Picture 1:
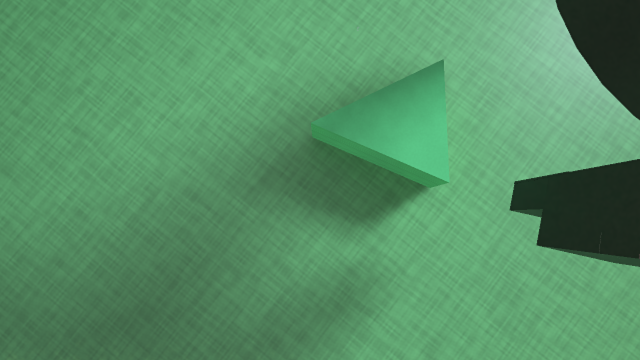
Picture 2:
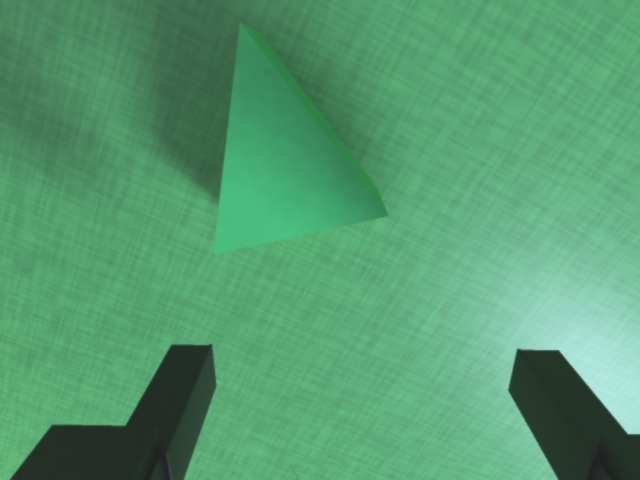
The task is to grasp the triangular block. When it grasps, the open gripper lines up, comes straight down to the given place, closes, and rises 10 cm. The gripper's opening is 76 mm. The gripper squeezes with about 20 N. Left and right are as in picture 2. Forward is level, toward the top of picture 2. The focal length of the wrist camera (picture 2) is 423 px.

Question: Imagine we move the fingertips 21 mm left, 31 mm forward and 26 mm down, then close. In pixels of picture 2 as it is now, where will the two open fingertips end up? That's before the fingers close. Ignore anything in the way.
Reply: [153, 217] and [419, 220]

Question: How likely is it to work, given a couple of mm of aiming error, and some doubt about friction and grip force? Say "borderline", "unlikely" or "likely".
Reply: likely
